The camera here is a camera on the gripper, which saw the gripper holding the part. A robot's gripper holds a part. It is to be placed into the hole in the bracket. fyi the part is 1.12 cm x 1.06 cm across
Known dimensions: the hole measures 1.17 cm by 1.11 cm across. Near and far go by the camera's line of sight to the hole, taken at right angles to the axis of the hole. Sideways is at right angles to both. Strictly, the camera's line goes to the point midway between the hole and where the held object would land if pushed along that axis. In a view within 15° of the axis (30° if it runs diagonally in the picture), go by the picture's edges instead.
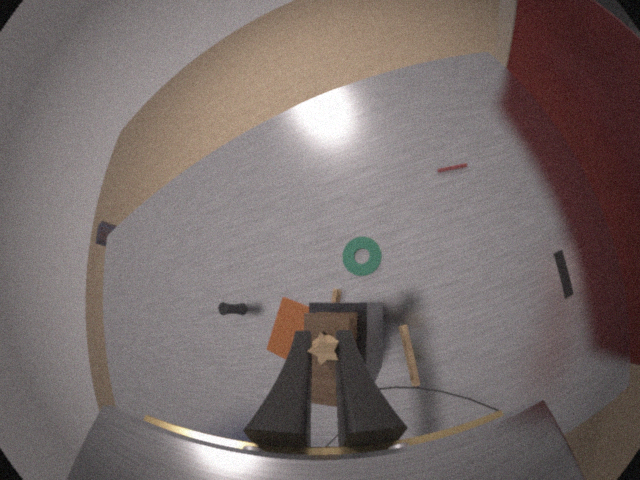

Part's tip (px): (322, 339)
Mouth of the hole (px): (325, 338)
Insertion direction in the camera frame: [0.36, 0.25, 0.90]
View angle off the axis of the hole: 21°
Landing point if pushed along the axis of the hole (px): (325, 338)
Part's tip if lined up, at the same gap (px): (322, 339)
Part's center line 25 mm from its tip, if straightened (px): (307, 345)
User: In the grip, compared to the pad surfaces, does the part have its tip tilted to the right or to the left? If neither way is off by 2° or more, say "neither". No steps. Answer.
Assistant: neither
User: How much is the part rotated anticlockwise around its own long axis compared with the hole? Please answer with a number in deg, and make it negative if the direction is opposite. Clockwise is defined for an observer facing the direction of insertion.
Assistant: +2
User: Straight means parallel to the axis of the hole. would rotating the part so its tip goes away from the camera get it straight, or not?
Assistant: no
